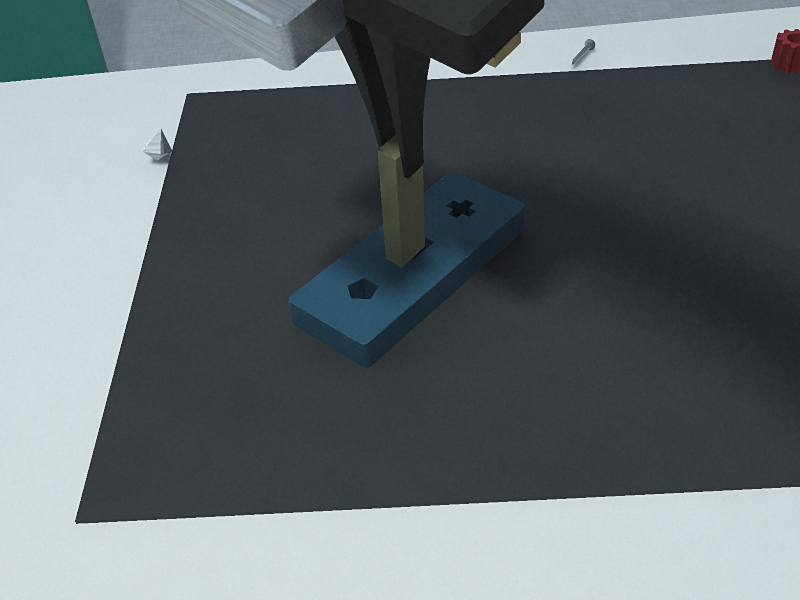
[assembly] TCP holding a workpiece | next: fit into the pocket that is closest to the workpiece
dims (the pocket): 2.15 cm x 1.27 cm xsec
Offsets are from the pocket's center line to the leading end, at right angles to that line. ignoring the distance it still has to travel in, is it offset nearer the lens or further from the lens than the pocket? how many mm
nearer the lens, 9 mm
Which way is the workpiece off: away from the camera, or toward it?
toward
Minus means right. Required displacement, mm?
-5 mm
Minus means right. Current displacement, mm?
5 mm
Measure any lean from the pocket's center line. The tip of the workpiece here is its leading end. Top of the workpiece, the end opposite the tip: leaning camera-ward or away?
Camera-ward
